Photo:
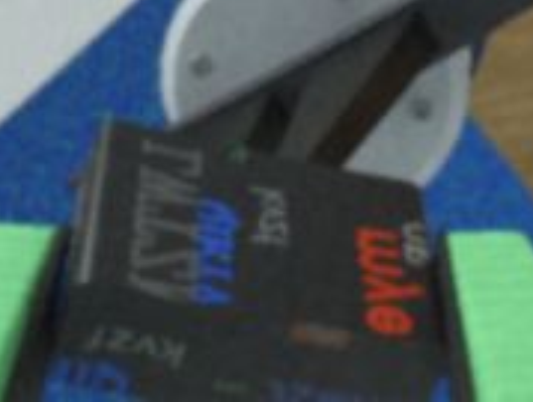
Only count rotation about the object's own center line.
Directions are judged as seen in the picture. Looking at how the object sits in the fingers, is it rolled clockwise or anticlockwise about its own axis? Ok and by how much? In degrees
clockwise, 17°
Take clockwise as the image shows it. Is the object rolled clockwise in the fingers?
yes
